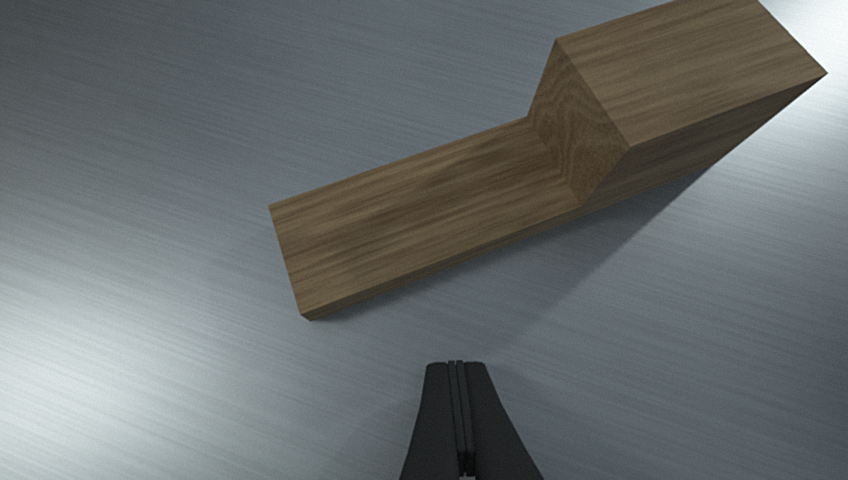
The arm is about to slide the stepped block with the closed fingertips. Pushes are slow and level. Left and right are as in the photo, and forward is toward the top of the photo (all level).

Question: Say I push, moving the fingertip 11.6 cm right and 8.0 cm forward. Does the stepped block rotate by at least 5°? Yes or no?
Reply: No
